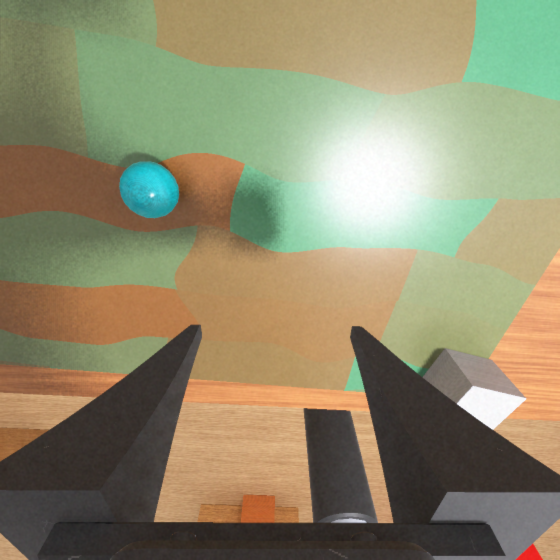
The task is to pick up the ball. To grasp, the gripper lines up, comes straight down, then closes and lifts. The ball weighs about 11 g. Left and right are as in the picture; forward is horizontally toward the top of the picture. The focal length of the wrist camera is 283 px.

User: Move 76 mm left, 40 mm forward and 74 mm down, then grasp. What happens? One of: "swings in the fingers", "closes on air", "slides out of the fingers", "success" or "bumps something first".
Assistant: success

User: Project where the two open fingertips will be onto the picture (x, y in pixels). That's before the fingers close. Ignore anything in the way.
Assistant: [97, 199] and [207, 201]

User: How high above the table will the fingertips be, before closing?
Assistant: 19 mm

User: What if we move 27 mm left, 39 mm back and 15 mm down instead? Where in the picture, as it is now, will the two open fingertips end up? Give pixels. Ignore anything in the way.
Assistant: [169, 367] and [289, 368]

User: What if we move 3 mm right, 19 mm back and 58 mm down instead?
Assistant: [230, 295] and [332, 296]

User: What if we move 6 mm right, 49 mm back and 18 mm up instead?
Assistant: [218, 435] and [359, 436]

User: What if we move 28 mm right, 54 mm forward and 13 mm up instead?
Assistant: [256, 221] and [467, 224]

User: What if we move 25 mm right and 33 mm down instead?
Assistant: [262, 291] and [383, 292]

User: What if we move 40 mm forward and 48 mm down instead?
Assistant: [212, 212] and [340, 214]

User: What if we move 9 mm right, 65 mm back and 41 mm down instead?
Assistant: [242, 366] and [339, 367]

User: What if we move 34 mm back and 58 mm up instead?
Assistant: [172, 526] and [378, 527]
